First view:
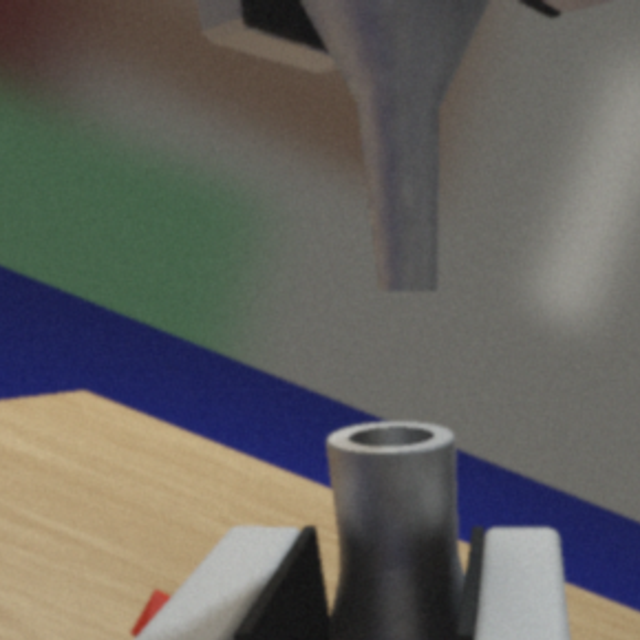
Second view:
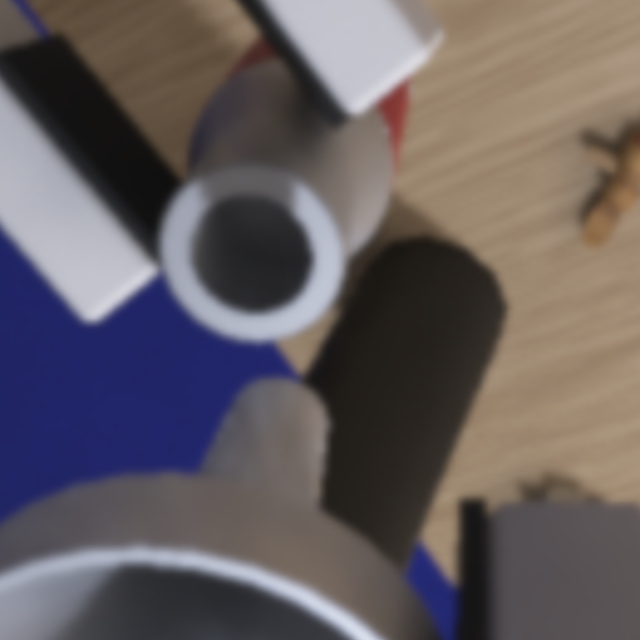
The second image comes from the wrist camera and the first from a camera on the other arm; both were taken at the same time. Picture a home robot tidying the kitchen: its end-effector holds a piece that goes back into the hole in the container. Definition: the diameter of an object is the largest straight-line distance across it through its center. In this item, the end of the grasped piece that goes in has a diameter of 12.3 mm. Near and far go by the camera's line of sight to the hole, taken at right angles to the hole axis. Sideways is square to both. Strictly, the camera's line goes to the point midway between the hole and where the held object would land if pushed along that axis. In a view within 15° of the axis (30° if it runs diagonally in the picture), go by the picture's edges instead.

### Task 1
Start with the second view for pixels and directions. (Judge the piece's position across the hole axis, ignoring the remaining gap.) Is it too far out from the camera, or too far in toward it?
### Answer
Too far out from the camera, 7.6 mm.
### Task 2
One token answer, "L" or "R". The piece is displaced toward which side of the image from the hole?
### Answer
R
